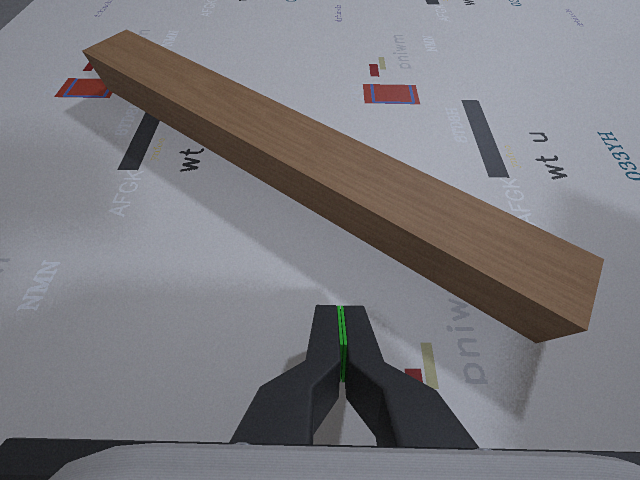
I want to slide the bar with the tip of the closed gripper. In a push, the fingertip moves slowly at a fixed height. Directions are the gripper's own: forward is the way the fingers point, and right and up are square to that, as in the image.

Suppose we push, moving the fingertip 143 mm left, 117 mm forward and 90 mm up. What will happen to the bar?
It slides along with almost no turn.
